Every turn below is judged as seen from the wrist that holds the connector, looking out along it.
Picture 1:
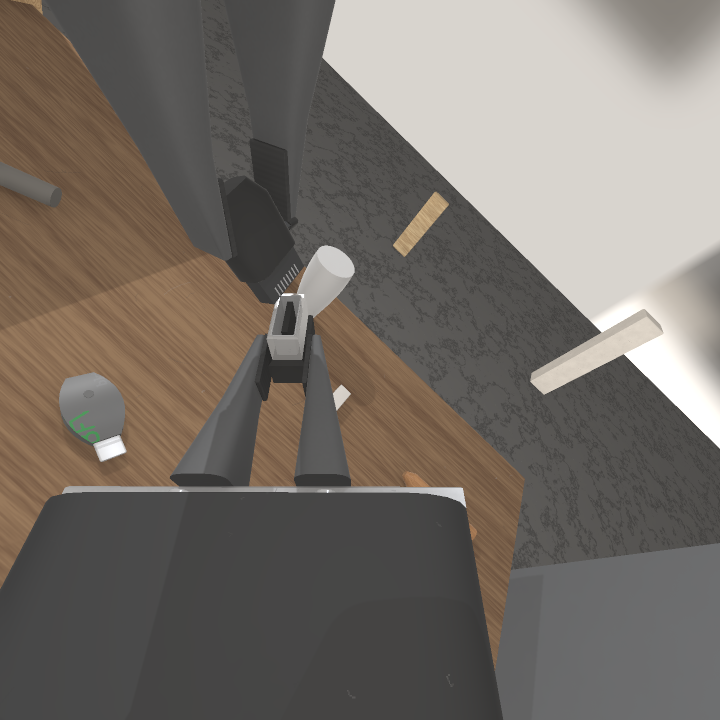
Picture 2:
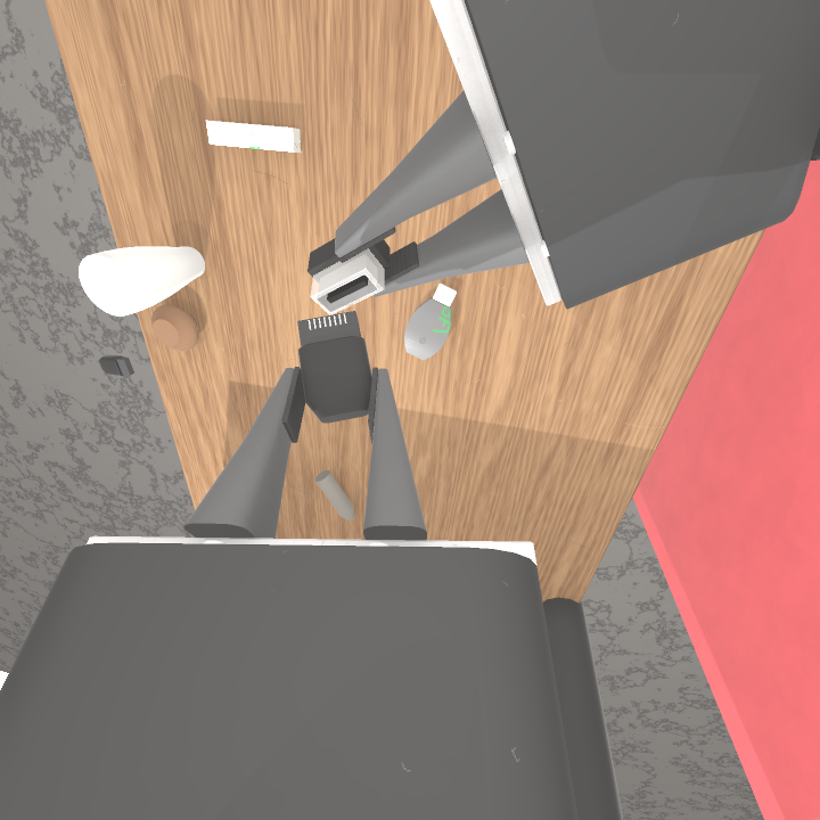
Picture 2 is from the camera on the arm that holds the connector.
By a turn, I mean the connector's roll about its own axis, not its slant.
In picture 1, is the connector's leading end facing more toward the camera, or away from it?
Away
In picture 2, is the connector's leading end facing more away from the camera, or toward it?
Away
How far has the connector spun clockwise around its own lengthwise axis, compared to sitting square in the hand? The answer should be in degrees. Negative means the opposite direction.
1.2
